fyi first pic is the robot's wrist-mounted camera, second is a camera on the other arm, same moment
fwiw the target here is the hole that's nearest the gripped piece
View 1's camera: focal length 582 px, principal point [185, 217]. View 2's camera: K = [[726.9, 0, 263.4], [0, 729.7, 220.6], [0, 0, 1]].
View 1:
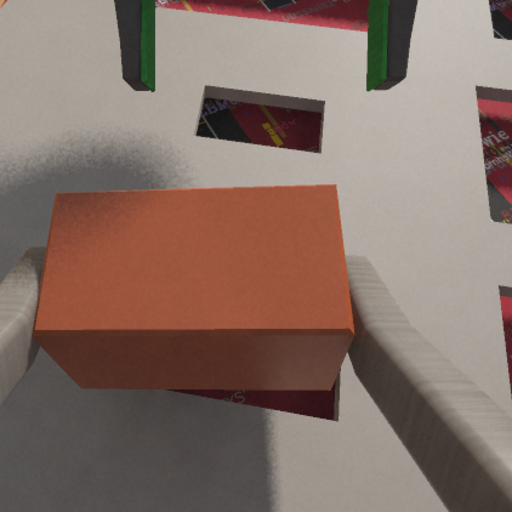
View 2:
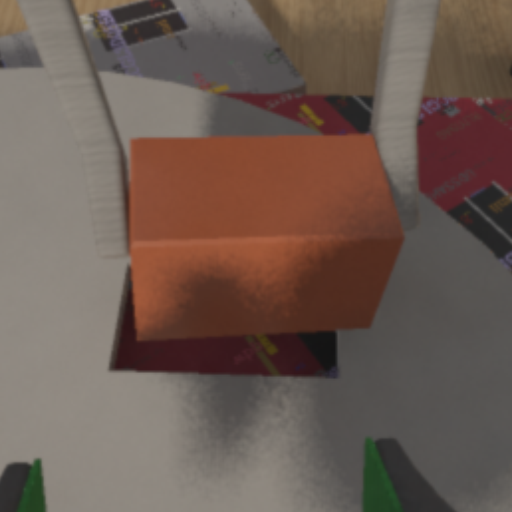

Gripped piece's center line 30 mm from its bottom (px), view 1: [192, 264]
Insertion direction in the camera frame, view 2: [0.00, 0.61, 0.79]
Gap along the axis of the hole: 10.9 mm
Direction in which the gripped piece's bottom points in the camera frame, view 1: [0.10, 0.51, 0.85]
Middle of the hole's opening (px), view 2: [227, 317]

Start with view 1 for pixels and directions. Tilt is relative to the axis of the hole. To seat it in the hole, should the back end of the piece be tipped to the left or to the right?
right

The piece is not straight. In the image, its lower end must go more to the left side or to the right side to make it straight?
left
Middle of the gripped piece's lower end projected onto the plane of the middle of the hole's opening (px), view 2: [250, 308]
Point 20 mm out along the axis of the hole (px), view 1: [233, 301]

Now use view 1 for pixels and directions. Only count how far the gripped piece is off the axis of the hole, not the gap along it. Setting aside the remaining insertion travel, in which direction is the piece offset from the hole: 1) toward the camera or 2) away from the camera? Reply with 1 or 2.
1
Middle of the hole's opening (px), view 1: [227, 336]
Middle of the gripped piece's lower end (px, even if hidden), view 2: [249, 283]
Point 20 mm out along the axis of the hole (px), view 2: [224, 270]
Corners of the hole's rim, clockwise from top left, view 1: [132, 263], [343, 298], [338, 421], [102, 378]
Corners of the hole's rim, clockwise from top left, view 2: [127, 262], [336, 268], [340, 378], [107, 371]

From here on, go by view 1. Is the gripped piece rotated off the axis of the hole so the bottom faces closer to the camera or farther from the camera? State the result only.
Farther

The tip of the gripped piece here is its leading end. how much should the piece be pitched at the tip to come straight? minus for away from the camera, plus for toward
+2°
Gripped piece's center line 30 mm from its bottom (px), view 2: [261, 196]
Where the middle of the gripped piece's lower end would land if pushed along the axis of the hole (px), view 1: [203, 343]
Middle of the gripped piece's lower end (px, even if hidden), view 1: [204, 326]

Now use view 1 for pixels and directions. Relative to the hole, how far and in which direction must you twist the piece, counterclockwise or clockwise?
Twist it 8° clockwise.

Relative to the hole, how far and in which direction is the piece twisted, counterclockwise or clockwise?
It's twisted 8° counterclockwise.

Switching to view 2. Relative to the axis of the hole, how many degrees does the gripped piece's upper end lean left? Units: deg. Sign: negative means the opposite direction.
-6

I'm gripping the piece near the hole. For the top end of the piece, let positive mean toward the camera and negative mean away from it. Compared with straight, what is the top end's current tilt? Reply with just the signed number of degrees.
-2
